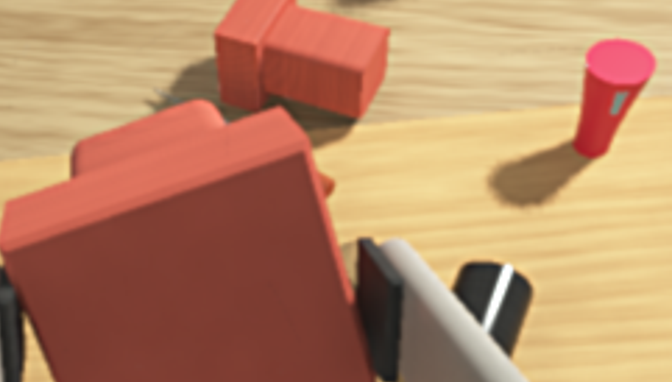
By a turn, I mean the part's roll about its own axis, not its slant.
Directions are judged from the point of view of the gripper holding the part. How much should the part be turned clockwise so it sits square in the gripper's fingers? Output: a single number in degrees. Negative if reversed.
17

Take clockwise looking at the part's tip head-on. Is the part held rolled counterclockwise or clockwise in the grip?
clockwise

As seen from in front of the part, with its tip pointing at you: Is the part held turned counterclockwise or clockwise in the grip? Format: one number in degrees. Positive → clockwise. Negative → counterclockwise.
17

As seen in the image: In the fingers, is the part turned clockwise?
no
